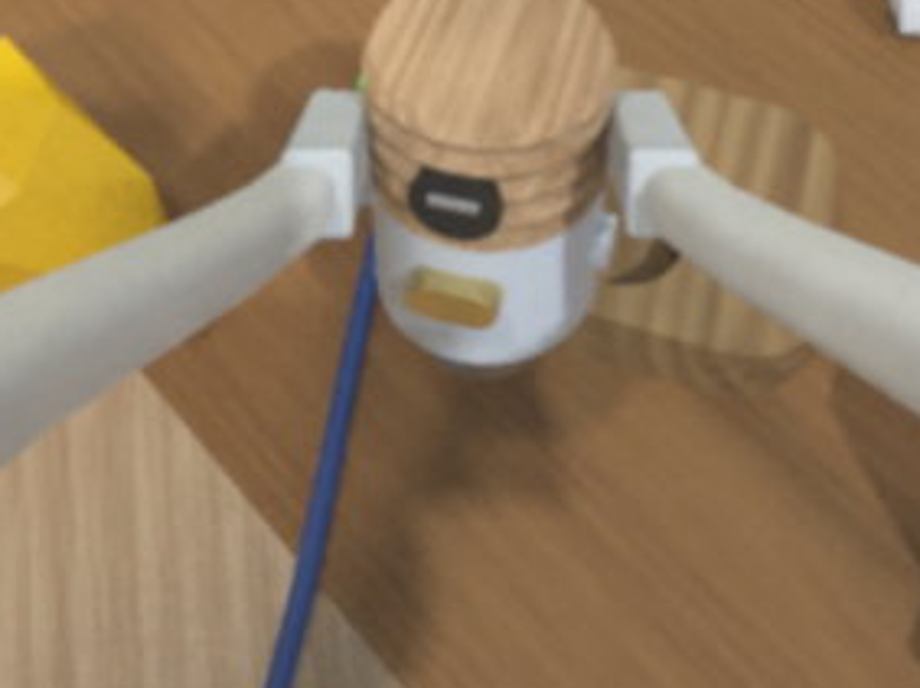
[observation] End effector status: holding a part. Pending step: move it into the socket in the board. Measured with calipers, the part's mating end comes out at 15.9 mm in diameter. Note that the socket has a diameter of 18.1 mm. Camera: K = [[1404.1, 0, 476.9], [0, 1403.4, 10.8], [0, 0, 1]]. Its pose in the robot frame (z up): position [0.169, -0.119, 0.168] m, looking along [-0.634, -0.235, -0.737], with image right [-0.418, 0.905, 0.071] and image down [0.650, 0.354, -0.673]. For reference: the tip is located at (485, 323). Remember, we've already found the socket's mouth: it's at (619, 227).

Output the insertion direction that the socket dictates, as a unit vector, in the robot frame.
[0.00, 0.00, -1.00]
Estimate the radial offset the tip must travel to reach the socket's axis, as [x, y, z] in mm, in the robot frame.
[-27.9, 7.9, 0.0]
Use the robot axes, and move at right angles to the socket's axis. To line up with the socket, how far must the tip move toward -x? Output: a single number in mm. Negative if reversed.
28
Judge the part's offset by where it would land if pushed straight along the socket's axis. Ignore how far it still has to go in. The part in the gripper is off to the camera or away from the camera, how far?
To the camera, 26 mm.
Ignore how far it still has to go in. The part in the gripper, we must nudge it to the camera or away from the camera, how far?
Away from the camera, 26 mm.
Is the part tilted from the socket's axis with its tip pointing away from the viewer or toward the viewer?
Toward
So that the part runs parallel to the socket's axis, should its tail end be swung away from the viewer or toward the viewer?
Toward
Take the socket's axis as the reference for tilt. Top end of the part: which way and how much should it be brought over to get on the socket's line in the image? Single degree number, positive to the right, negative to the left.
5°
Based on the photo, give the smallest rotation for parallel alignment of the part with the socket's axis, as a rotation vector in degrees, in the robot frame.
[-6, 4, 0]
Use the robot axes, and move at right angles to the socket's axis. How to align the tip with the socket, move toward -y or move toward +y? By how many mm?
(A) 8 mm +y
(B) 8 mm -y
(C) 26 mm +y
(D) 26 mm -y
A
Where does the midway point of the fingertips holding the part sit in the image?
(487, 127)
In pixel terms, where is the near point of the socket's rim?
(609, 283)
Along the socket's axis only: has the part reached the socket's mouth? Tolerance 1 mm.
No
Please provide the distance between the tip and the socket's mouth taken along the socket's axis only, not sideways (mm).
12
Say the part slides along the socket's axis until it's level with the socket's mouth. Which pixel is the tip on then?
(478, 371)
